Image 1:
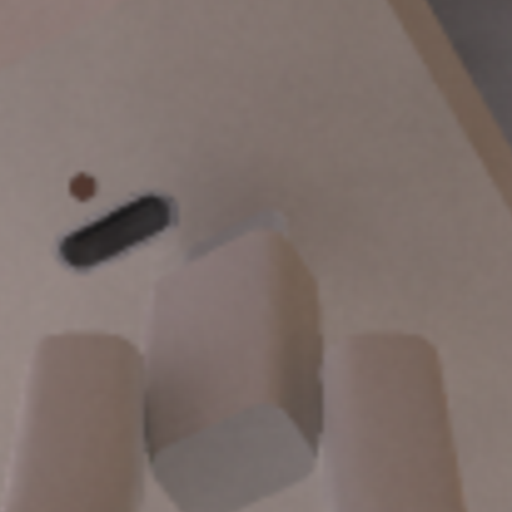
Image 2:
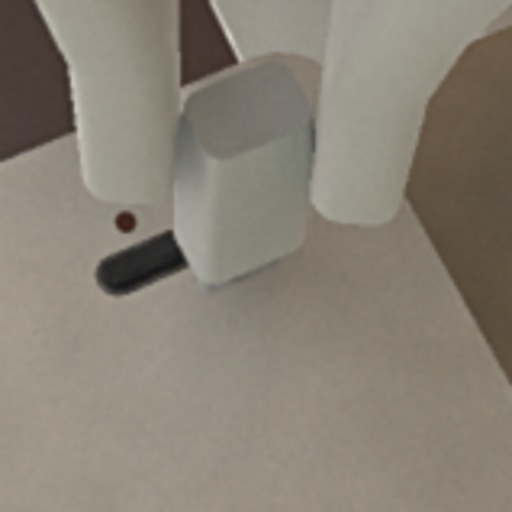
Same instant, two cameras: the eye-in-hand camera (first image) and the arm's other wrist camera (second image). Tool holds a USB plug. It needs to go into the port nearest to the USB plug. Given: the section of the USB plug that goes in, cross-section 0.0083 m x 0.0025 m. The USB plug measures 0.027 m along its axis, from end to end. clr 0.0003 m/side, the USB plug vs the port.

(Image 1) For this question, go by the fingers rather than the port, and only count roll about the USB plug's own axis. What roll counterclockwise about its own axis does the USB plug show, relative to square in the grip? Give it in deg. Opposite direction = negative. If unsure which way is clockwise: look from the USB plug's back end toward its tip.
30
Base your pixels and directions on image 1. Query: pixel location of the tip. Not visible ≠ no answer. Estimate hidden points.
[233, 241]
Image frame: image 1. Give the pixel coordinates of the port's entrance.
[116, 232]
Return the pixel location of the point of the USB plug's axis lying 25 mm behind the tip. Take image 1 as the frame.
[233, 440]
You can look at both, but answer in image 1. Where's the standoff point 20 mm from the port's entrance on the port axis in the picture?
[98, 385]
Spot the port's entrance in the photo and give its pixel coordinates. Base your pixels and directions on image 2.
[146, 262]
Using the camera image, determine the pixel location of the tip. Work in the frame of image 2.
[237, 269]
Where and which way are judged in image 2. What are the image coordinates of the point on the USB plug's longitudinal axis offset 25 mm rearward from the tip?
[247, 127]
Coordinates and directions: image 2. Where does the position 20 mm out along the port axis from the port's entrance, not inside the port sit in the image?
[139, 153]
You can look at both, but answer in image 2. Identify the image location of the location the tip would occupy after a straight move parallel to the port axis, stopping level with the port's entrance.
[237, 273]
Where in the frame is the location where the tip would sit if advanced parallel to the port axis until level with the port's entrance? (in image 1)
[233, 236]
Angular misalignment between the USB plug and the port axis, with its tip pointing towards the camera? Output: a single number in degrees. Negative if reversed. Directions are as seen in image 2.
0
